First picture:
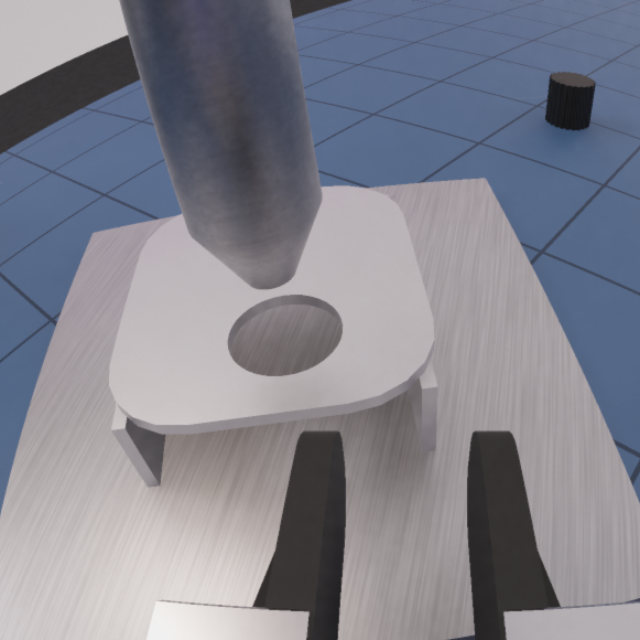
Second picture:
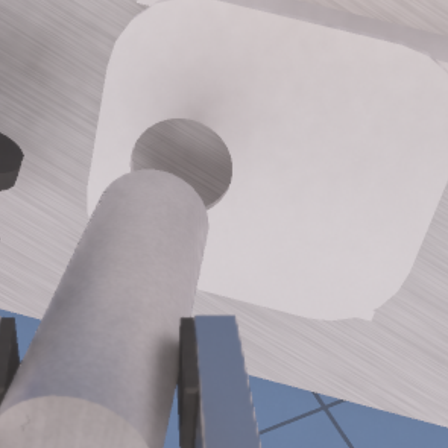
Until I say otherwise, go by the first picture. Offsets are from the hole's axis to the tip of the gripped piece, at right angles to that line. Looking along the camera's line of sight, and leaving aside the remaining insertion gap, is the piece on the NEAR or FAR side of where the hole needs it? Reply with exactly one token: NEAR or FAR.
NEAR
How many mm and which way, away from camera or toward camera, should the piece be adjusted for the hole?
1.9 mm away from the camera.
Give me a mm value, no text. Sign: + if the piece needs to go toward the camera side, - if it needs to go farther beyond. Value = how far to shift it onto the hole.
-1.9
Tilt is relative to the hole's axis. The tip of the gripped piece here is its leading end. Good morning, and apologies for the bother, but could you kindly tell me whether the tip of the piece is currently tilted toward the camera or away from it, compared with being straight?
Toward
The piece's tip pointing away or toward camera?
toward
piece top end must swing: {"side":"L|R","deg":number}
{"side":"R","deg":2}
